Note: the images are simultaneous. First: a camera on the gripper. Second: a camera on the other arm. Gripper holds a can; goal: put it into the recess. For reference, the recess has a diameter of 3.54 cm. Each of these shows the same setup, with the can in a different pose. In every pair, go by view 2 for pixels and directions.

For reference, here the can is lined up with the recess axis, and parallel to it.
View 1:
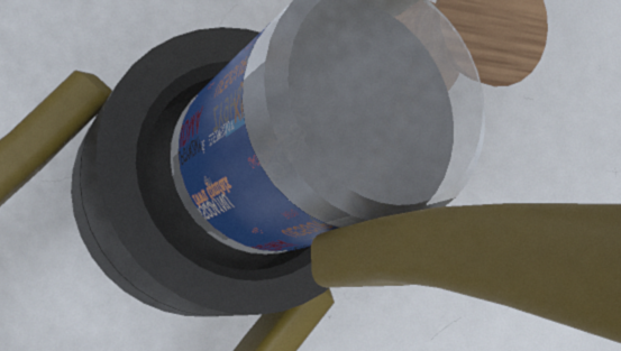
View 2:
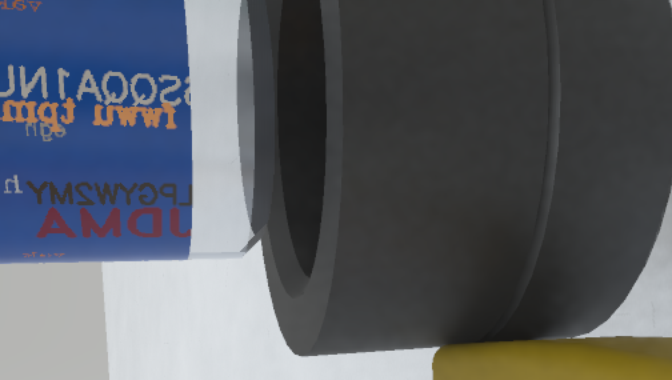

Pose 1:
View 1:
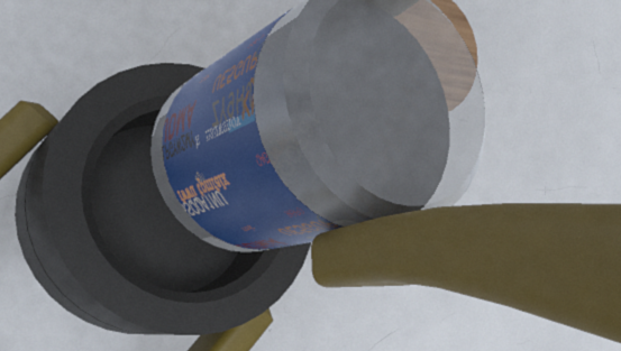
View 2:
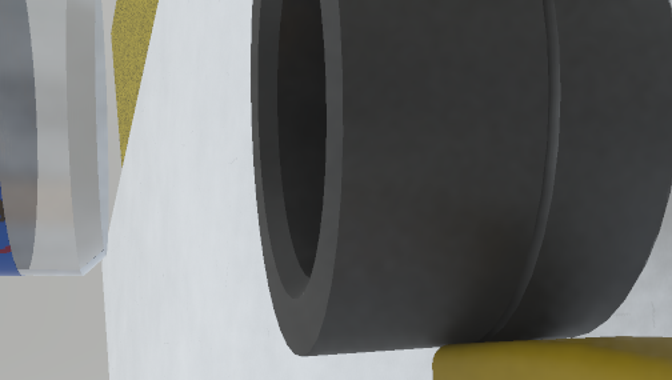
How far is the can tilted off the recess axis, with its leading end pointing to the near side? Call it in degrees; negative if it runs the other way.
1.7
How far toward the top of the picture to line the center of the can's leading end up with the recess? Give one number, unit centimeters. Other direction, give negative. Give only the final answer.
0.20
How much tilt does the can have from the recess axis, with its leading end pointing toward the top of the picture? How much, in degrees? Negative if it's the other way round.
-1.7

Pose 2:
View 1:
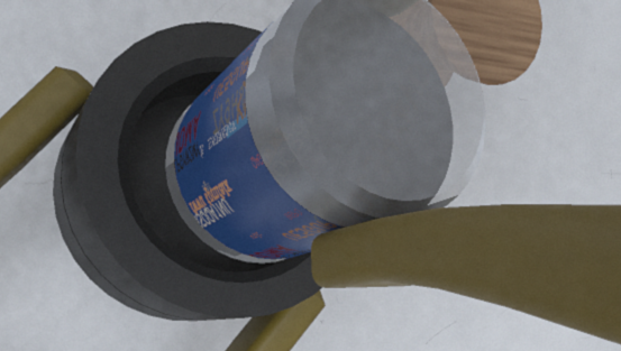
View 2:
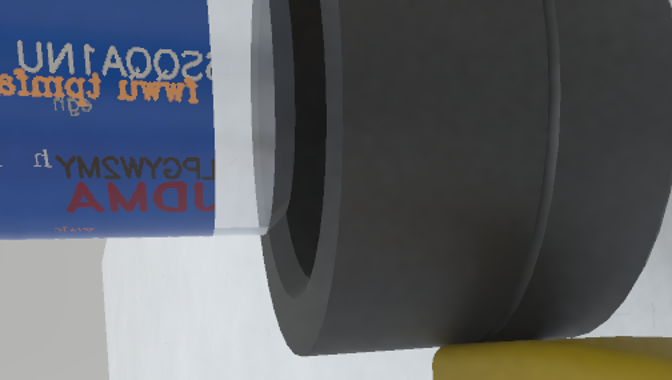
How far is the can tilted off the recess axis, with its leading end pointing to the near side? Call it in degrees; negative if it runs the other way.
2.3
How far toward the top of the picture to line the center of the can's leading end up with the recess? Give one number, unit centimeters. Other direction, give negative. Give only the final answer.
-0.23
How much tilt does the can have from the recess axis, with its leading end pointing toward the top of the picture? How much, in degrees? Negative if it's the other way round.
0.9

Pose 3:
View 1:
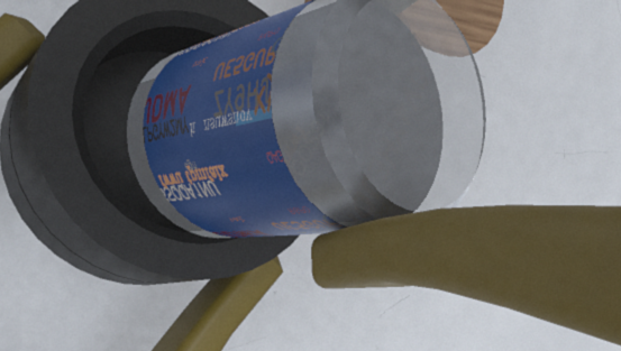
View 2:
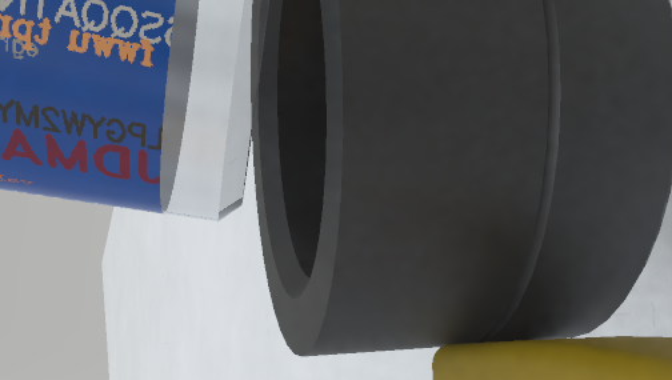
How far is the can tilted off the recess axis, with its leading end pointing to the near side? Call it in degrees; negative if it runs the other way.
7.6
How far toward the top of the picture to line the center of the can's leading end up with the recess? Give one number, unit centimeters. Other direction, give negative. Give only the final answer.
-0.35
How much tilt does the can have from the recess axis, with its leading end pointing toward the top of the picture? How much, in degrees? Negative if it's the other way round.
-8.3

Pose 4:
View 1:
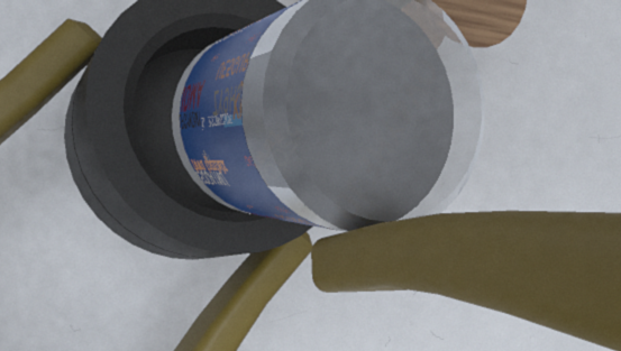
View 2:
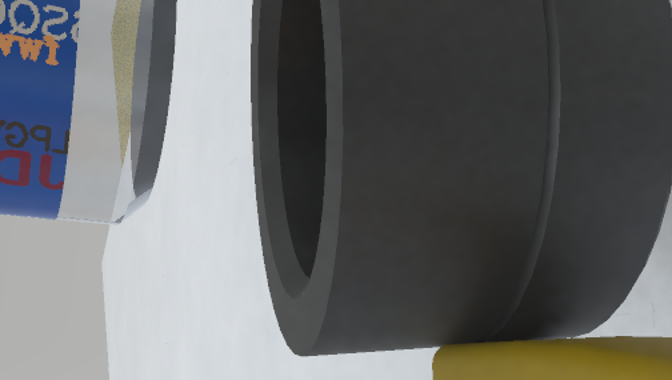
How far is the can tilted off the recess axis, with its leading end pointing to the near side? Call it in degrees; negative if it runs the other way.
-5.1
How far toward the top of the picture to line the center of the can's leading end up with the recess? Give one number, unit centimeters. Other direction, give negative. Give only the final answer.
-0.35
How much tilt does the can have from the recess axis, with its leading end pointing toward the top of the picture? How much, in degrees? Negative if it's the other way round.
-7.0

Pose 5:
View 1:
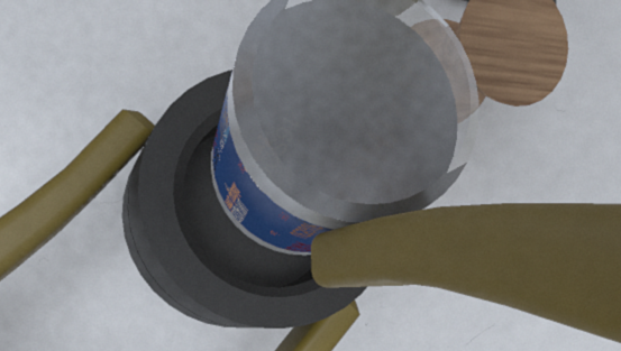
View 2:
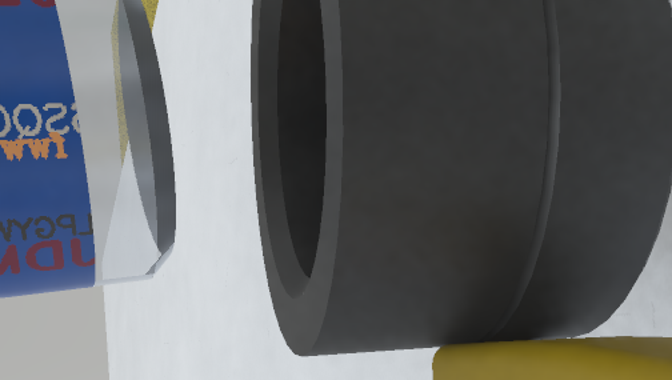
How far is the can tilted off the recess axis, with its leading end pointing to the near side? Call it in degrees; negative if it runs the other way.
-6.5
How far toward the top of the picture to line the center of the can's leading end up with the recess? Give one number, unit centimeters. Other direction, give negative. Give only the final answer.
0.21
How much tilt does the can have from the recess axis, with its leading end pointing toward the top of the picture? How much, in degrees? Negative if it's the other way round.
4.8
